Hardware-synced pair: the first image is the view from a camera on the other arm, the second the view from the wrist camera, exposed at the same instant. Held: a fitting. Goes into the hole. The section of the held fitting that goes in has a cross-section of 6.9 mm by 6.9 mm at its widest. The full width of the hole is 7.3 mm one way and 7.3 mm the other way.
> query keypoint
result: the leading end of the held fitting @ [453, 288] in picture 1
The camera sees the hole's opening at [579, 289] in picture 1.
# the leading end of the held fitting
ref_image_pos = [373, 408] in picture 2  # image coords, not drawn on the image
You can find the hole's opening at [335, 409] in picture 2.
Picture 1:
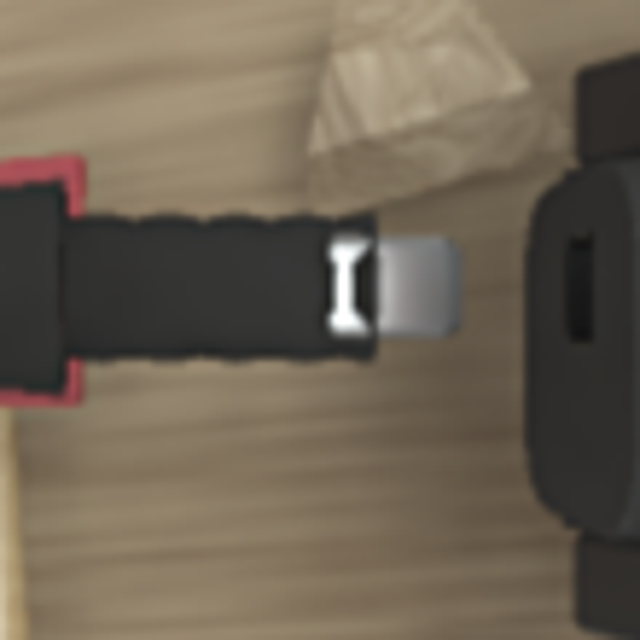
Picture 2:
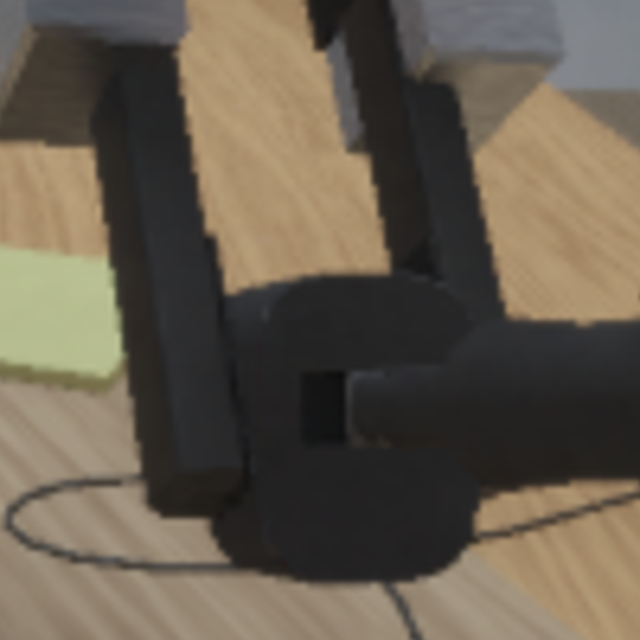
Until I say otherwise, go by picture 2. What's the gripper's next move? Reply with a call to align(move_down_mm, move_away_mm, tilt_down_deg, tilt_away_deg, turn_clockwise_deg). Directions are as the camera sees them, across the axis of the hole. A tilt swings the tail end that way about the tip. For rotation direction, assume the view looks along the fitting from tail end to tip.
align(0.0, 0.0, 0, 0, 0)
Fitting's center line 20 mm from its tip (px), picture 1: [162, 288]
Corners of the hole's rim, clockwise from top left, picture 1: [566, 239], [593, 231], [593, 342], [566, 342]
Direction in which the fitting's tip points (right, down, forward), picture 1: [1.00, 0.00, 0.04]
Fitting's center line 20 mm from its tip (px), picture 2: [477, 405]
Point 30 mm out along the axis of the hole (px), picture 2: [484, 405]
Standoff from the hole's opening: 8.7 mm
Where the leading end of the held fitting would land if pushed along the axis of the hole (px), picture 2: [335, 409]
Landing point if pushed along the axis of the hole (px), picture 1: [579, 289]
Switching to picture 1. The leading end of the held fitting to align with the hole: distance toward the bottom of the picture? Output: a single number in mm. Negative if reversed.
0.0
